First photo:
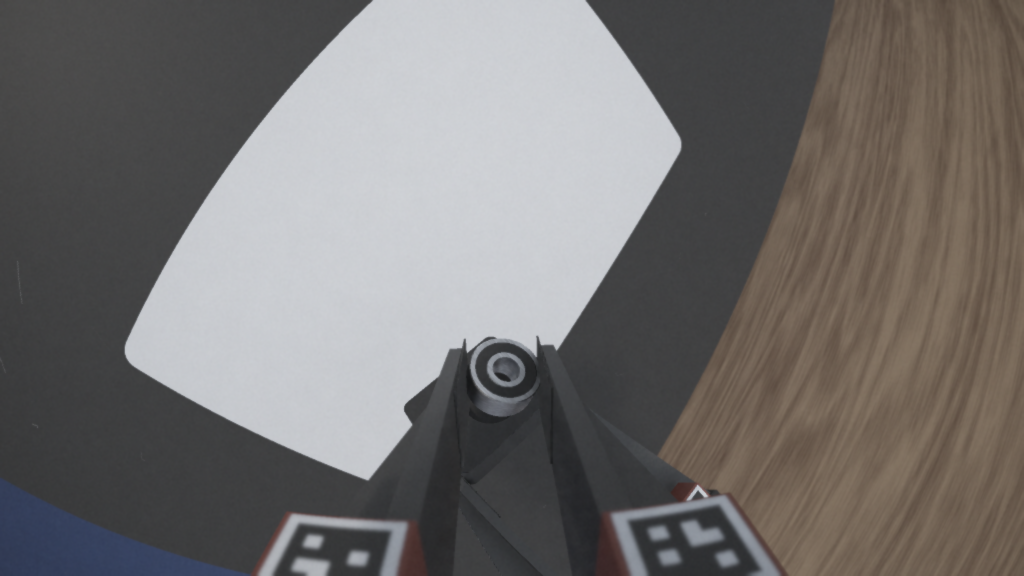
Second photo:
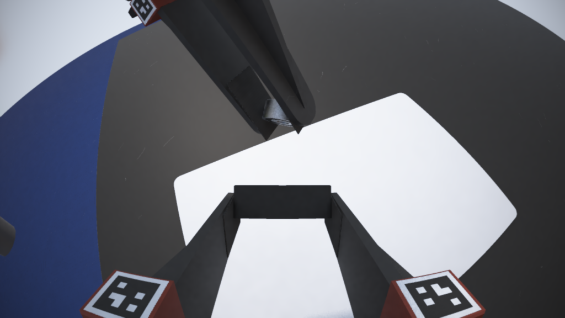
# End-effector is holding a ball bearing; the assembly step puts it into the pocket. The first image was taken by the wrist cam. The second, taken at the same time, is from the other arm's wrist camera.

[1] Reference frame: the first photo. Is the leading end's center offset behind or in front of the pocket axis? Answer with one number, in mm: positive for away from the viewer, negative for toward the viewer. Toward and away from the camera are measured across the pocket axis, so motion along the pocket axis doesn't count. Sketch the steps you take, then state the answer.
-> The first photo: leading end at (499, 384), pocket at (490, 397)
The second photo: leading end at (282, 122), pocket at (289, 187)
Let g be the gap along the axis, d the offset away from the first photo's camera, and s the offset to the right in the first photo
s ≈ 3.5 mm
In the first photo it looks 3.3 mm out along the axis: 0.44 g + 0.9 d - 0.02 s = 3.3
In the second photo it looks 33.5 mm out along the axis: 1.0 g - 0.07 d + 0.05 s = 33.5
Solving: g = 32.5 mm, d = -12.1 mm
So: -12.1
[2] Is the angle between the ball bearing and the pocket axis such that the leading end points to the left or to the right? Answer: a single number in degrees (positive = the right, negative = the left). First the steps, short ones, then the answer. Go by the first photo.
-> Leading end at (499, 384)
10 mm back along its center line: (506, 368)
If it were straight, that would be at (496, 367)
The difference has a component of 10.0 px to the right
At about 3.59 px/mm, that's 10.0 / 3.59 = 2.8 mm
Its tail end leans asin(2.8 / 10) = 16° that way, so its leading end points to the left
So: -16
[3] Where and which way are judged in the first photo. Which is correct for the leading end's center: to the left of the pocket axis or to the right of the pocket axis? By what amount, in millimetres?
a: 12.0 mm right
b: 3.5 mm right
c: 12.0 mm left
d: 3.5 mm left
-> b
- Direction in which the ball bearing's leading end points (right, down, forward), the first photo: [-0.24, 0.62, 0.75]
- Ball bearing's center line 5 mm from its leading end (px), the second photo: (283, 113)
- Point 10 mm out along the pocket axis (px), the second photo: (289, 169)
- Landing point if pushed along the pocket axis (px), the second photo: (282, 185)
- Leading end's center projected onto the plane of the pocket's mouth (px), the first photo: (505, 425)
